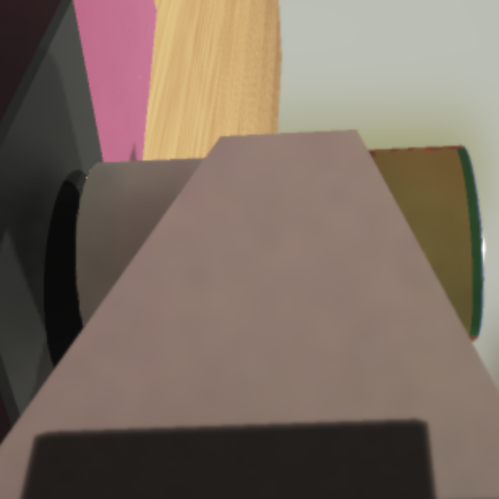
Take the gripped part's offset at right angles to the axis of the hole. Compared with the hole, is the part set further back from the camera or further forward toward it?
Further forward

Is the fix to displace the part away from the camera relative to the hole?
Yes

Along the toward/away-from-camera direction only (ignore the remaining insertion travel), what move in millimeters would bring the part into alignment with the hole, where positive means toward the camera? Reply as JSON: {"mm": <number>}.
{"mm": -4.0}

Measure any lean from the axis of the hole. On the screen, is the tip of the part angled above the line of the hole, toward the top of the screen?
No

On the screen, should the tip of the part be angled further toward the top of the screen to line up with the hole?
Yes

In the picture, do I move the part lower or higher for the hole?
Move it lower in the picture.
